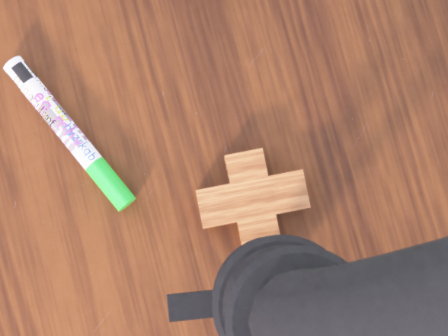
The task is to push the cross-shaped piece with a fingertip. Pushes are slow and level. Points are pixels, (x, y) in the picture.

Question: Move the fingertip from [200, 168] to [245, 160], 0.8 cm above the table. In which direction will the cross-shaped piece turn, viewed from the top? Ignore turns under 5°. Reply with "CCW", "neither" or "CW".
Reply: CW

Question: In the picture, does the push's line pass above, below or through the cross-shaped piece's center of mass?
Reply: Above it

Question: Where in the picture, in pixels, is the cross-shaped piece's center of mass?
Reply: [252, 199]
